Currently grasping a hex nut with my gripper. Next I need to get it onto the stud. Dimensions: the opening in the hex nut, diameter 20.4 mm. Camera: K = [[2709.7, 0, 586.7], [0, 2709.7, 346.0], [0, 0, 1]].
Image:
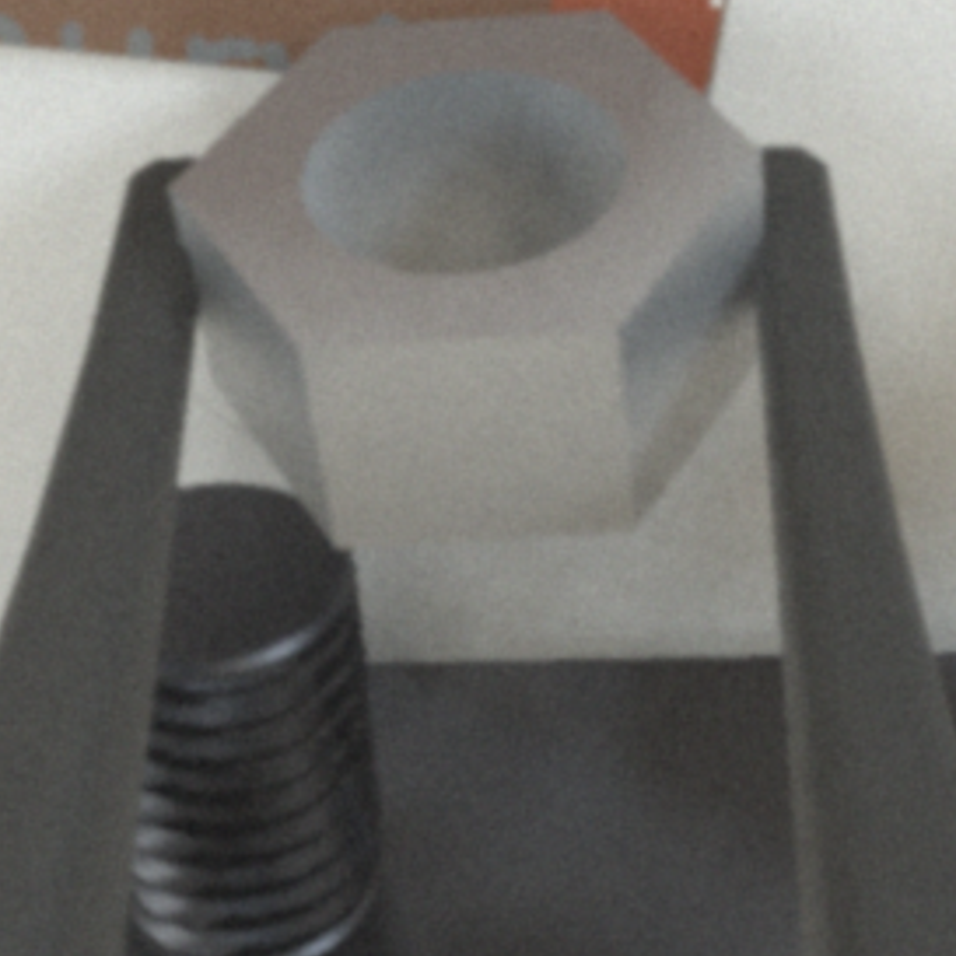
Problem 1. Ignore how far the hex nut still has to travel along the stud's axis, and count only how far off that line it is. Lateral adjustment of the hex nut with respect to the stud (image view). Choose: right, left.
Left

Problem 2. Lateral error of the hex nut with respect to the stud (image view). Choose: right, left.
Right

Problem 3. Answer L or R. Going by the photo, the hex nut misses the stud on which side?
R

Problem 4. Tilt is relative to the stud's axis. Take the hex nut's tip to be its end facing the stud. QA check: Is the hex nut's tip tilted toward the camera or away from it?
The tip is tilted 4.6° away from the camera.

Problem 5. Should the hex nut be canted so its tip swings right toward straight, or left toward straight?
Left

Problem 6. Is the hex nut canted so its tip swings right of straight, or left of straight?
Right

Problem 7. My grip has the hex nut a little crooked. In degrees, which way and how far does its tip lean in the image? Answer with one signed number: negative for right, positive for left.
-3.6°

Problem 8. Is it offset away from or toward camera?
Away

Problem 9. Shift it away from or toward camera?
Toward
